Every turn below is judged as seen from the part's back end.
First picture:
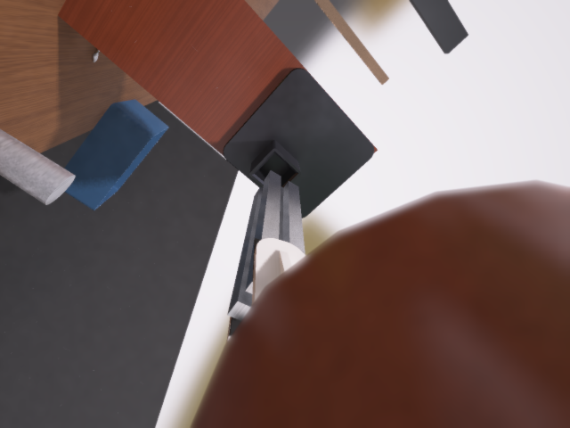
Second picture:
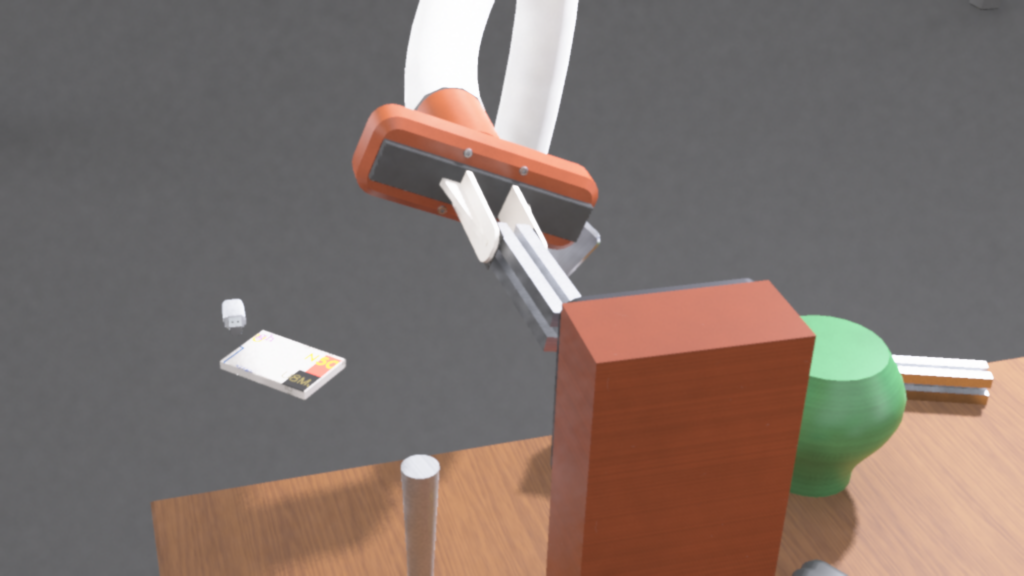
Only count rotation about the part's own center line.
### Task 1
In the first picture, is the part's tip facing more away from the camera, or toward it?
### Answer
Away
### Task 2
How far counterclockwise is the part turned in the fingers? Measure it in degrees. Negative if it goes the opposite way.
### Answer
-10.9
